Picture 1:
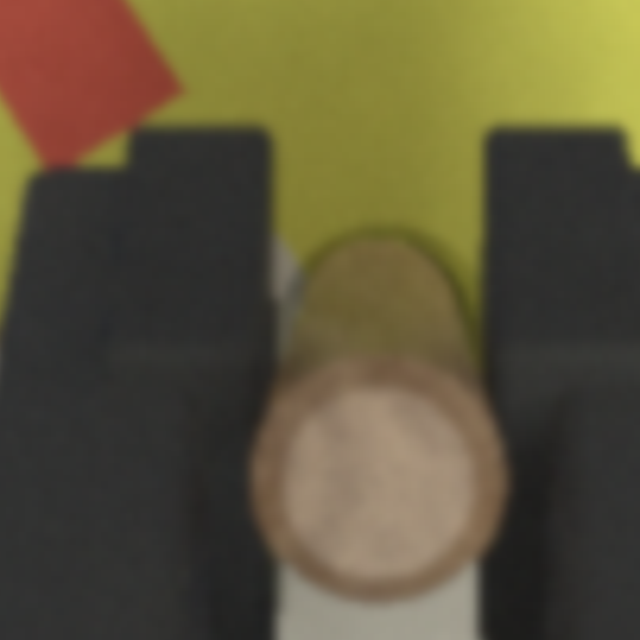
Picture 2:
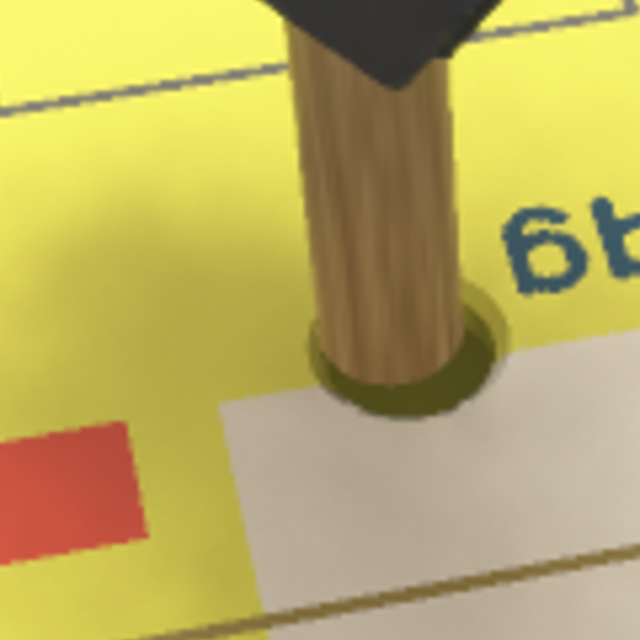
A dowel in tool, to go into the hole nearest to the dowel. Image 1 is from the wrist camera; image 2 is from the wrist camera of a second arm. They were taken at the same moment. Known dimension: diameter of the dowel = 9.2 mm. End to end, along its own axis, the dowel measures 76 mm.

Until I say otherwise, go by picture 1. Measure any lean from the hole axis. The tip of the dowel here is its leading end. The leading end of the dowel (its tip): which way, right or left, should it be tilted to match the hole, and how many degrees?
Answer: Left, 2°

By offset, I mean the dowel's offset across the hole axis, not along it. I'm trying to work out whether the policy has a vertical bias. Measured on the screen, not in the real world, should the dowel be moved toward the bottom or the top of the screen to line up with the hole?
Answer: Bottom

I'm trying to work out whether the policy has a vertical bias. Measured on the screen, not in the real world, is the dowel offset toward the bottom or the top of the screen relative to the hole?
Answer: Top

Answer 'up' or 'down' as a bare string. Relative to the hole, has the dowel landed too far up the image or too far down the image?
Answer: up
